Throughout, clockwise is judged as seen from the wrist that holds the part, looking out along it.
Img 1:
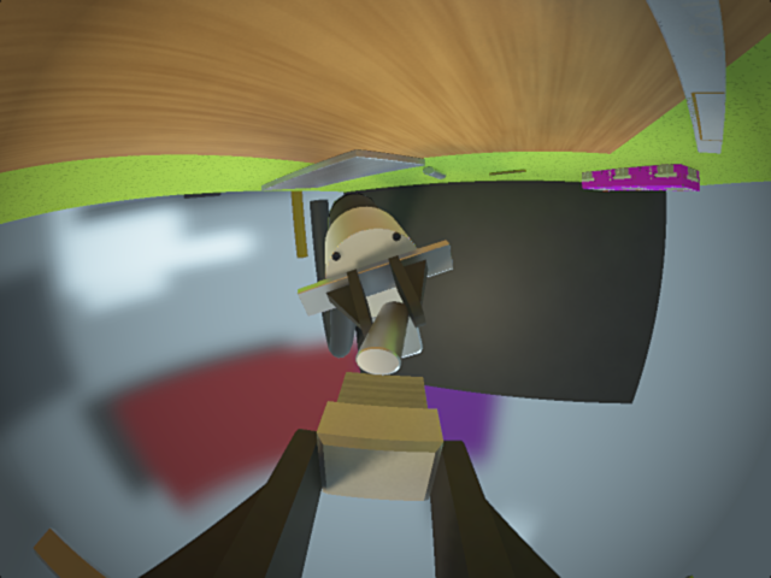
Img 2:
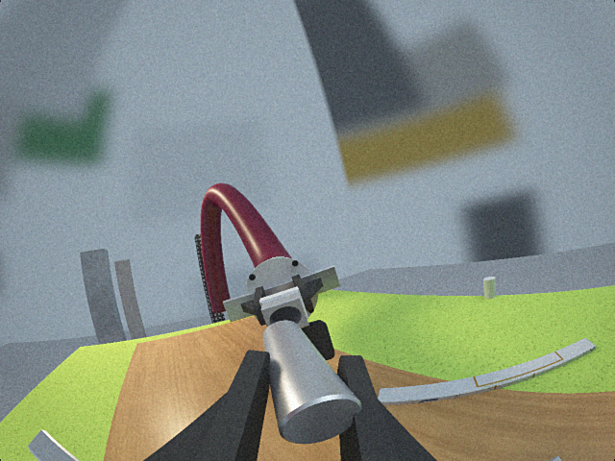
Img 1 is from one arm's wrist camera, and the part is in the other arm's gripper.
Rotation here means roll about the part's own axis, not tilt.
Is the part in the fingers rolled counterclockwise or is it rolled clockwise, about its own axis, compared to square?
Counterclockwise
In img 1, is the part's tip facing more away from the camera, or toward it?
Toward
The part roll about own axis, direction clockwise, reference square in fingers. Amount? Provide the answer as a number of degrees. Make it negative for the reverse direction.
-20
